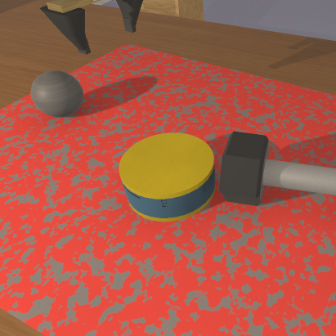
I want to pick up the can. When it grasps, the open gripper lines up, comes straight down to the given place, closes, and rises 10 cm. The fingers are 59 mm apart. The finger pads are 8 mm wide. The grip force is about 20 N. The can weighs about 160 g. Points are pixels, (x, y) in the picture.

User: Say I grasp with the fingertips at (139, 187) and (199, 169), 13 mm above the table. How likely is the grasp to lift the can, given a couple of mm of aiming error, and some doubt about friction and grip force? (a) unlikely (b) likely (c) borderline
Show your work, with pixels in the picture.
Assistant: Way in: a finger hits the can at (129, 175).
Answer: a
